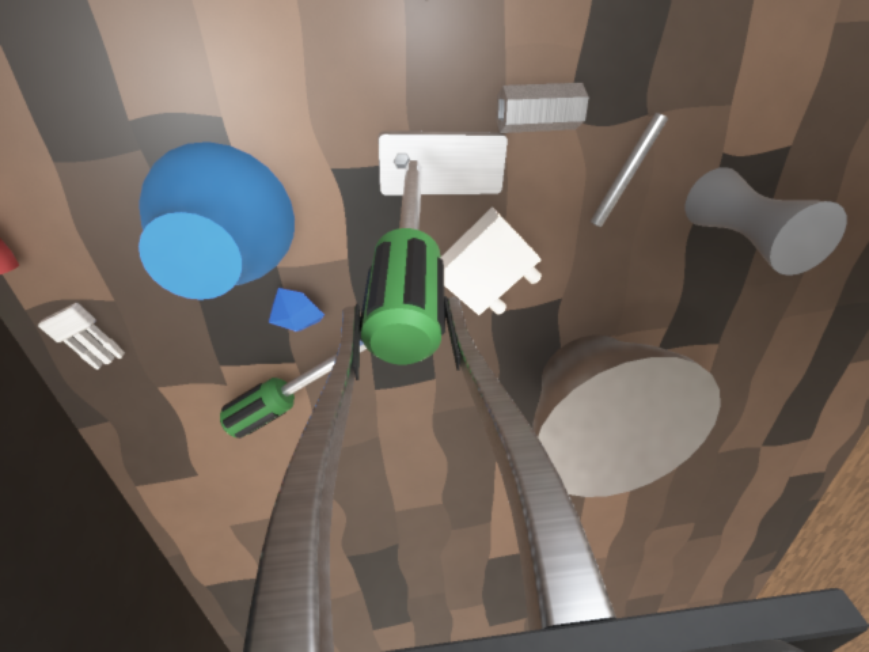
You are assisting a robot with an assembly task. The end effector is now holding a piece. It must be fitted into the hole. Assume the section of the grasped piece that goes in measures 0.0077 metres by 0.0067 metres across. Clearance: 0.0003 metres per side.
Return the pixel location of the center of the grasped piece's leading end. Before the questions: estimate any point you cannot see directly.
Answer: (413, 166)
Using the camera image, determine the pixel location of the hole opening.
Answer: (402, 161)
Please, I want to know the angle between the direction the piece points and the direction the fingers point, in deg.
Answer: 9
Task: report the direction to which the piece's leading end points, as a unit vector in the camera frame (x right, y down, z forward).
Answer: [0.00, -0.71, 0.70]
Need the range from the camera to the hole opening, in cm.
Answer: 25.1 cm
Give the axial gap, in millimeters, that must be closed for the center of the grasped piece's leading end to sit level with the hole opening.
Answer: Can't tell exactly when looking along the axis: about 12 to 38 mm. A side view would help.
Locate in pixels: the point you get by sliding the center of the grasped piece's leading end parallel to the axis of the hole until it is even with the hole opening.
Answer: (408, 155)
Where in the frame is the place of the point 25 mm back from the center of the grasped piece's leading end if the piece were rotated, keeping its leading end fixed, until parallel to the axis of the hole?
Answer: (420, 180)
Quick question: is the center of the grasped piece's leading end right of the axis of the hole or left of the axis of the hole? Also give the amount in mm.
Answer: 3.5 mm right
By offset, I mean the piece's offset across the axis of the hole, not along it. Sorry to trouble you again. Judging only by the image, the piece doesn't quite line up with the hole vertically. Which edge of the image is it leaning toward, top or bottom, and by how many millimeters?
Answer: Top, 2.7 mm
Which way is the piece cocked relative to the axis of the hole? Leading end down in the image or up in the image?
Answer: Up
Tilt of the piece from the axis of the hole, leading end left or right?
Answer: Right
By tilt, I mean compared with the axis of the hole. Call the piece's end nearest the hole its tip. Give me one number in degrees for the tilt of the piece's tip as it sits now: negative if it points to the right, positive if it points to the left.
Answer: -9°
